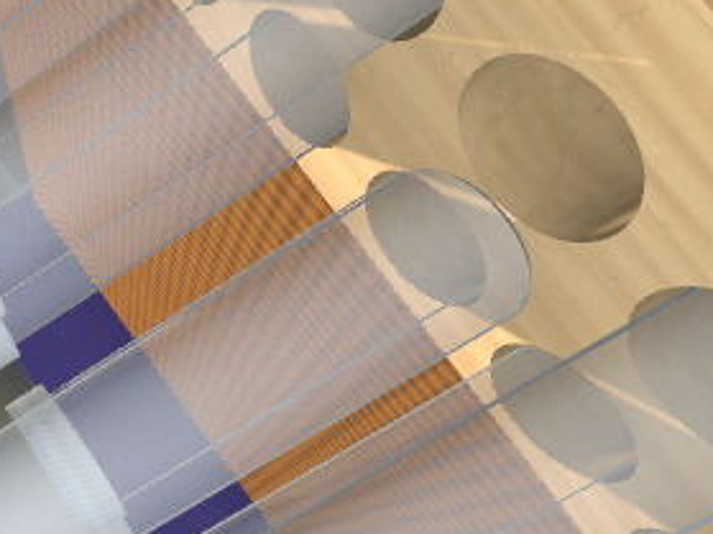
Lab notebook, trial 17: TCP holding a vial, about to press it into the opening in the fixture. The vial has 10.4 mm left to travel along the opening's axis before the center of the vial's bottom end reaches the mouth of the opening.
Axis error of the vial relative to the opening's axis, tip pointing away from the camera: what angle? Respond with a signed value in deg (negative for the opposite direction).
0
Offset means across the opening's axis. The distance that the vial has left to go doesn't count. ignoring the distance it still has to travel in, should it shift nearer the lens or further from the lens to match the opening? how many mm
nearer the lens, 4.1 mm
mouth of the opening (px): (541,152)
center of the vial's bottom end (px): (462,241)
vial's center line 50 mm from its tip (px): (111,456)
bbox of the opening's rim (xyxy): [457, 53, 644, 242]
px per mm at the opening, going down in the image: 8.6
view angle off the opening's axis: 57°
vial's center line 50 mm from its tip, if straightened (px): (111,456)
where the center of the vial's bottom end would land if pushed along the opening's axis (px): (542,192)
